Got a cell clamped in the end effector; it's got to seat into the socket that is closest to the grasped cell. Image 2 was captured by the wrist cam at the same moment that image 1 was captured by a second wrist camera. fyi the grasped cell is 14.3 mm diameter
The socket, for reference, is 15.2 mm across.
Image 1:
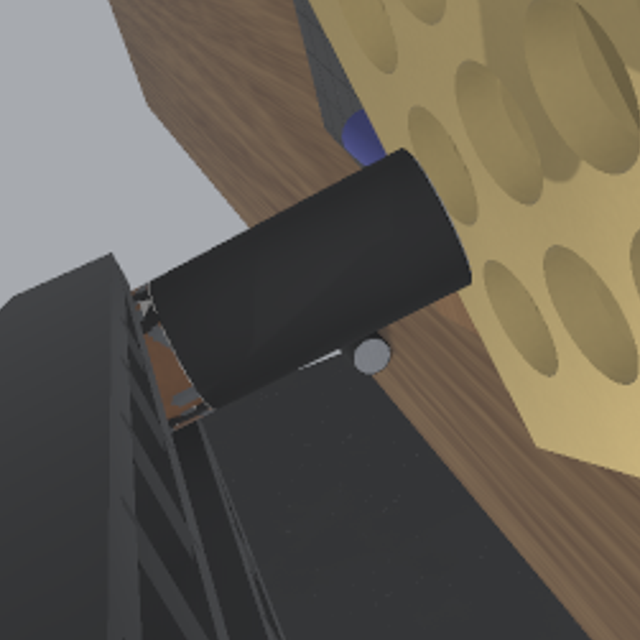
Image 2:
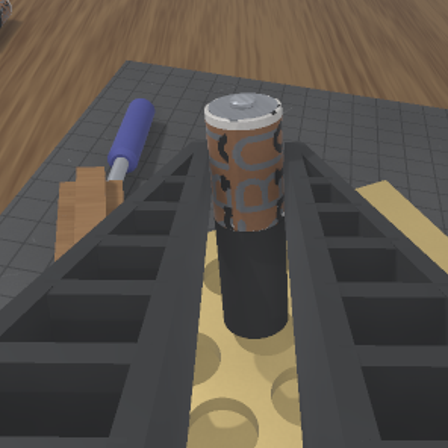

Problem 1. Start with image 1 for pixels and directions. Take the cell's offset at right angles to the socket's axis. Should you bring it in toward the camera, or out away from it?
Out away from it
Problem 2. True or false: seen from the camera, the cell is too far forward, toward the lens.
True
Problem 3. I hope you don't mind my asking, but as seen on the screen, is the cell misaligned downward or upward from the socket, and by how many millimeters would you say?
Downward, 4 mm
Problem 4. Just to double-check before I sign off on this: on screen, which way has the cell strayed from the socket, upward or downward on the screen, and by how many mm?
Downward, 4 mm
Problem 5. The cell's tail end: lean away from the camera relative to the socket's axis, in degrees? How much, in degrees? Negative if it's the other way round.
9
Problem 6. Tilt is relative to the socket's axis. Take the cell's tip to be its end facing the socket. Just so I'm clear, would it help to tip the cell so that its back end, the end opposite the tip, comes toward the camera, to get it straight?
Yes
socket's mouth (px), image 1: (497, 133)
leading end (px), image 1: (439, 214)
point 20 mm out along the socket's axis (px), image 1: (311, 231)
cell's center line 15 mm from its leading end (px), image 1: (293, 289)
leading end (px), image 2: (256, 318)
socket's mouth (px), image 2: (265, 329)
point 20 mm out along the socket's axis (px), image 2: (267, 268)
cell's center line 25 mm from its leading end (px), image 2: (250, 221)
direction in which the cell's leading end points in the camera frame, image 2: [0.06, 0.89, 0.46]
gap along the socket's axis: 9 mm
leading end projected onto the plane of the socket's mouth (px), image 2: (255, 345)
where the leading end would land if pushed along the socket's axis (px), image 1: (529, 167)
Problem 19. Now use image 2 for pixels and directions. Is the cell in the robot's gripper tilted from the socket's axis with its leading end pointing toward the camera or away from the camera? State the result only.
toward
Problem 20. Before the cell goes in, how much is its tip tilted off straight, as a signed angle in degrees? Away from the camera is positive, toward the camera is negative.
-9°
